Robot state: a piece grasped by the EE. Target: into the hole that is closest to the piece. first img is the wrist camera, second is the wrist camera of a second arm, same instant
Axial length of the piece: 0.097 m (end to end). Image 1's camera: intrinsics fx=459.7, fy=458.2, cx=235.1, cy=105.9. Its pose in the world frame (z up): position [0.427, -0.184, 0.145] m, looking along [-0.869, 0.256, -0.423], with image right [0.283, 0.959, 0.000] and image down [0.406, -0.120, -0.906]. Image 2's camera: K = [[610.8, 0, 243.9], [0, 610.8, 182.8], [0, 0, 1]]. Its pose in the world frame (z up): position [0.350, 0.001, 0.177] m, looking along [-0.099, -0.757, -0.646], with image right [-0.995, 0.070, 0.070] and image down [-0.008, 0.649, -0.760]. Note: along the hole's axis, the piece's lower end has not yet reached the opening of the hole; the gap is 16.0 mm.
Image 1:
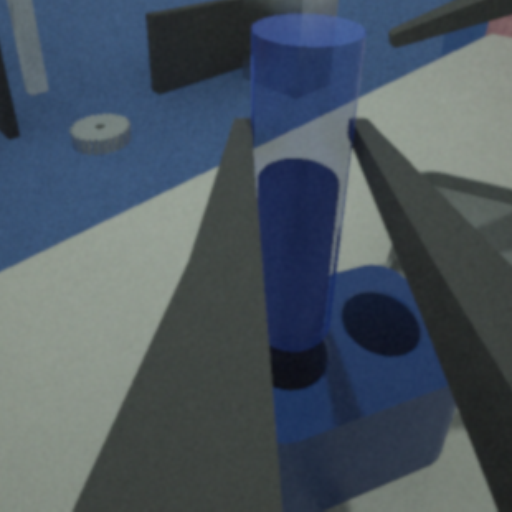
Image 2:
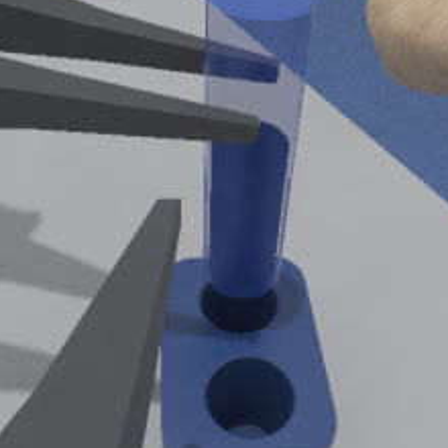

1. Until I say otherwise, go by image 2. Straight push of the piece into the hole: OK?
Yes. It's lined up and straight, so slide it straight in.
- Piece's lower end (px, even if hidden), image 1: [289, 316]
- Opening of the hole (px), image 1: [286, 349]
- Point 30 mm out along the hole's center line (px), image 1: [291, 284]
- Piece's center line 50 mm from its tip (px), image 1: [297, 191]
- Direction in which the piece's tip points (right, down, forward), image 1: [0.01, 0.90, 0.44]
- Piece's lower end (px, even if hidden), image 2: [241, 269]
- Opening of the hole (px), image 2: [239, 299]
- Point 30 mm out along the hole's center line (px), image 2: [244, 241]
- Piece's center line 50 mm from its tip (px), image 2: [249, 152]
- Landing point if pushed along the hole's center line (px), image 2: [238, 299]
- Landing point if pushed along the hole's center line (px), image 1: [287, 349]
